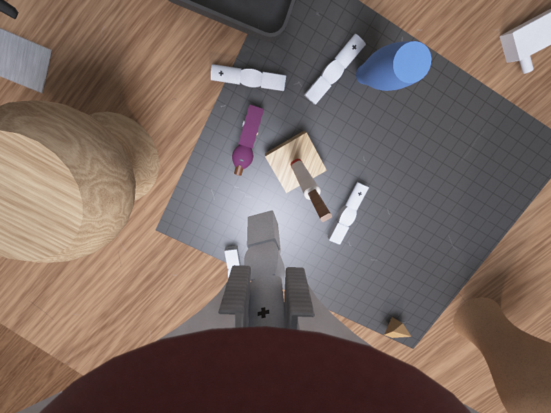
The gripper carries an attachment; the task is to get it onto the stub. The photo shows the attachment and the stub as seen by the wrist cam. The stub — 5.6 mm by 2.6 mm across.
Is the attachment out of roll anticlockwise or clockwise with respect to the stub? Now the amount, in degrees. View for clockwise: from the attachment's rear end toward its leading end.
Clockwise, 13°

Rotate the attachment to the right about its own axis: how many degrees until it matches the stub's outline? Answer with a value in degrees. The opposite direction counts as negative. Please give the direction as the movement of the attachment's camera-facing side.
-13

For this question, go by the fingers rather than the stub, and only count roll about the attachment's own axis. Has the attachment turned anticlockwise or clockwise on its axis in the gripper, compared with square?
Anticlockwise

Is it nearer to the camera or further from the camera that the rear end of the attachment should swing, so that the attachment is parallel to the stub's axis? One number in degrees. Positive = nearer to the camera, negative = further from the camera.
17

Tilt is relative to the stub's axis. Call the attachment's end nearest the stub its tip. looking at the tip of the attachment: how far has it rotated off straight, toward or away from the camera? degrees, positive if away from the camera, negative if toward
-17°

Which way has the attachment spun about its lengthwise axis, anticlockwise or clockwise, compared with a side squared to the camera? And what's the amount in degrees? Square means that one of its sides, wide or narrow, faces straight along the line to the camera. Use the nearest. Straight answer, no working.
Anticlockwise, 16°

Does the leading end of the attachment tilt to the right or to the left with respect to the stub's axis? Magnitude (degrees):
Right, 4°

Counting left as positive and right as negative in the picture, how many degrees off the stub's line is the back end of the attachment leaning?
4°
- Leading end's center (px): [263, 220]
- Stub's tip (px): [326, 217]
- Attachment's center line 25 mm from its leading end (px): [264, 258]
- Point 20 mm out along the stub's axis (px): [335, 233]
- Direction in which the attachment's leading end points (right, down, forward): [-0.05, -0.58, 0.81]
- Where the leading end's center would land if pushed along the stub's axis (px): [263, 219]
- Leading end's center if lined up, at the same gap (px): [326, 218]
